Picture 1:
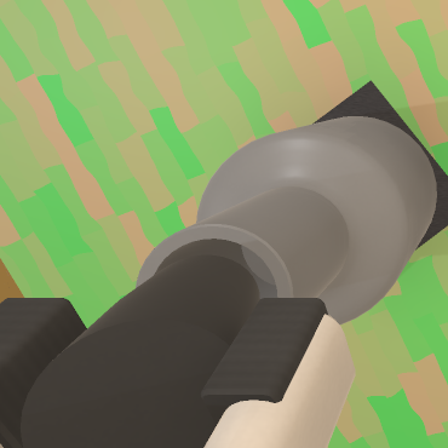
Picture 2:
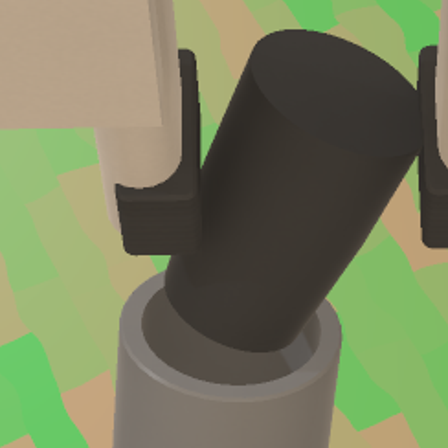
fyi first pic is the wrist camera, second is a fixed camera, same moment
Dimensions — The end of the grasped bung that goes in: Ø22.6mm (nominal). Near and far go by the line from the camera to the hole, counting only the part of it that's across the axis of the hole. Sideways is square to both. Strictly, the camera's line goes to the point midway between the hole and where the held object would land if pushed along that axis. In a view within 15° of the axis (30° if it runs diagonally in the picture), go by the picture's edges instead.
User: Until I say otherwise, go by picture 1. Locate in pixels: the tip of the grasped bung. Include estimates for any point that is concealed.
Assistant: [201, 305]
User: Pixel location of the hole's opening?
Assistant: [214, 297]
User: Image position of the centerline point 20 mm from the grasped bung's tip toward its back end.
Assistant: [174, 354]
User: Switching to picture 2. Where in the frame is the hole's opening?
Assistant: [231, 326]
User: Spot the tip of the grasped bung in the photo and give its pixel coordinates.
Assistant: [233, 300]
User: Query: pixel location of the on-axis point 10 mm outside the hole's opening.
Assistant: [237, 267]
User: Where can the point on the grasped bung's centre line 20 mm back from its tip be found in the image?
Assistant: [292, 187]
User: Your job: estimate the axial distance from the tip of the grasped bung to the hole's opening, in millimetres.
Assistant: 4 mm
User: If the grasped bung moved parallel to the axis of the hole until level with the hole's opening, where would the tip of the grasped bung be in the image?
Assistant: [231, 325]
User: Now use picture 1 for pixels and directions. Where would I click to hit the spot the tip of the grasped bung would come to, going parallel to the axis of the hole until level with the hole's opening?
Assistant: [213, 296]
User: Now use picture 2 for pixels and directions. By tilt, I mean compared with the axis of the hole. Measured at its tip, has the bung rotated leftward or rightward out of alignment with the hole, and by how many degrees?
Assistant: Leftward, 17°
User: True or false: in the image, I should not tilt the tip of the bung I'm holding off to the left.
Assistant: True
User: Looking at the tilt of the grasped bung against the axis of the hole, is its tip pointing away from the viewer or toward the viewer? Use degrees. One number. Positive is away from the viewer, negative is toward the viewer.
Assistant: -1
